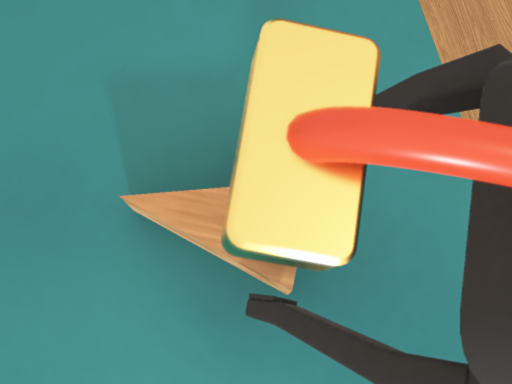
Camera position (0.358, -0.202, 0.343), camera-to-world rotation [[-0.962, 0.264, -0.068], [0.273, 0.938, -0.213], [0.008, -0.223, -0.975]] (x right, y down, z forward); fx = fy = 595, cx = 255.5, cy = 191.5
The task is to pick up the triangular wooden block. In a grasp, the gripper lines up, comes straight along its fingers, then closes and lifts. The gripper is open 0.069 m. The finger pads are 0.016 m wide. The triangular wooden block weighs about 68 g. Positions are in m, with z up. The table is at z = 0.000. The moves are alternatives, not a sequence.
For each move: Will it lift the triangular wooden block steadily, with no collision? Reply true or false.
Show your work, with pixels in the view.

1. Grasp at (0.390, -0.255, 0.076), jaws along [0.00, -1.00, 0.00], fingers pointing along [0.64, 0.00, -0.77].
Open fingertips: (134, 161) and (170, 305)
Their height above the table: 0.076 m
Way in: clear.
Between the pads: nothing. They close 0.049 m to the side of it.
Answer: false

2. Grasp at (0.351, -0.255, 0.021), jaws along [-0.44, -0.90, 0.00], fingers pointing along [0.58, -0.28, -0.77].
Open fingertips: (225, 291) and (247, 169)
Their height above the table: 0.021 m
Way in: clear.
The fingers overlap it by 0.031 m from their tips.
Width at the pads: 0.047 m
Once gripped, the pads press on it about 15° from head-on.
Weight: about 68 g
Center of mass: (241, 227)
The pads can hold that.
Answer: true

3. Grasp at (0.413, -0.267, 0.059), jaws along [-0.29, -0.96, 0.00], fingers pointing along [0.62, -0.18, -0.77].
Open fingertips: (99, 297) and (109, 156)
Their height above the table: 0.059 m
Way in: clear.
Between the pads: nothing. They close 0.023 m to the side of it.
Answer: false
